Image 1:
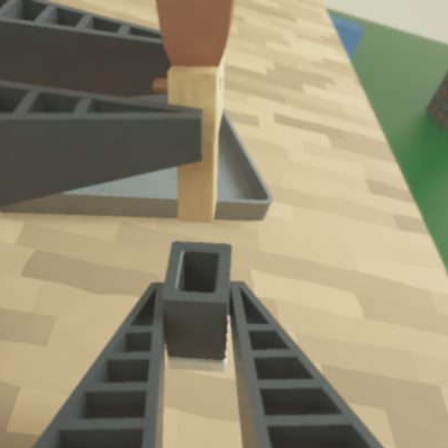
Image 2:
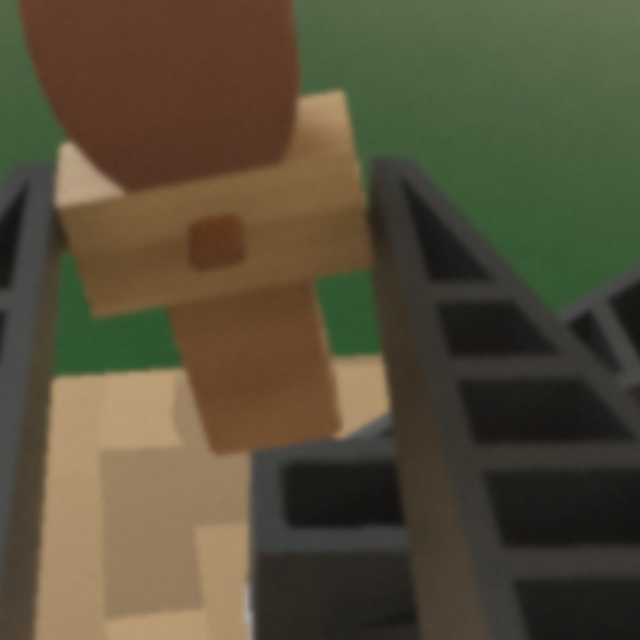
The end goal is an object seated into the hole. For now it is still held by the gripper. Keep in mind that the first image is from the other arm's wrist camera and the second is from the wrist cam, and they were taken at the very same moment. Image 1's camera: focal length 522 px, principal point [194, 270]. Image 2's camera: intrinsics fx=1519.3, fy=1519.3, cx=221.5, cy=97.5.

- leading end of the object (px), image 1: [197, 210]
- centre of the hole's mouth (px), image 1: [198, 269]
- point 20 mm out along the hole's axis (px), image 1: [197, 209]
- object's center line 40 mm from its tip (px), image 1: [198, 46]
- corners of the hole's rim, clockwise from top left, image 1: [183, 249], [218, 251], [214, 291], [176, 289]
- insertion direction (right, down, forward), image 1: [0.02, 0.72, 0.69]
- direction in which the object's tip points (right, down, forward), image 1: [0.00, 0.85, 0.52]
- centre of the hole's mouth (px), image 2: [351, 491]
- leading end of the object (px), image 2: [275, 417]
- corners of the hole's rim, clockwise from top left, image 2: [281, 461], [413, 458], [424, 523], [287, 526]
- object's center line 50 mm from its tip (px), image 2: [171, 34]
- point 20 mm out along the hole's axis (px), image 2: [360, 361]
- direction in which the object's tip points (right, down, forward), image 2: [0.21, 0.81, 0.54]
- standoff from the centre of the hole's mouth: 1.27 cm
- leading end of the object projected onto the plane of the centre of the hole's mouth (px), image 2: [272, 498]
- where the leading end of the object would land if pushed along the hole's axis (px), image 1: [198, 247]
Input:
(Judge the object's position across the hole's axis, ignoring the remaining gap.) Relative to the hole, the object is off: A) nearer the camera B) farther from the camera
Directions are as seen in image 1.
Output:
B
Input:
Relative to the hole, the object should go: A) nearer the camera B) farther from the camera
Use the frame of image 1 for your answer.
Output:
A
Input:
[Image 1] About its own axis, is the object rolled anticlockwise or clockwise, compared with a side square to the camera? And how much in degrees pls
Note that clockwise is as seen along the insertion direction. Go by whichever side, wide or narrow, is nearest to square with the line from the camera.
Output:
clockwise, 5°
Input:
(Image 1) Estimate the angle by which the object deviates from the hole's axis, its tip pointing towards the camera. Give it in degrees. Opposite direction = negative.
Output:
12
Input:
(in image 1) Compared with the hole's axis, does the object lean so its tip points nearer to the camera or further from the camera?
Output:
nearer
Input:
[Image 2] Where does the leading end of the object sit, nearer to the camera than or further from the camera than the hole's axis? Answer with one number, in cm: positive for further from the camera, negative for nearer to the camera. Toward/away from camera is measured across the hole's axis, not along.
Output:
-0.18
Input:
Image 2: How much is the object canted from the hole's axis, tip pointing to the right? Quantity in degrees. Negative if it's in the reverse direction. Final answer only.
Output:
12
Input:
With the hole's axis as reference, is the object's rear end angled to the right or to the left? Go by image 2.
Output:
left
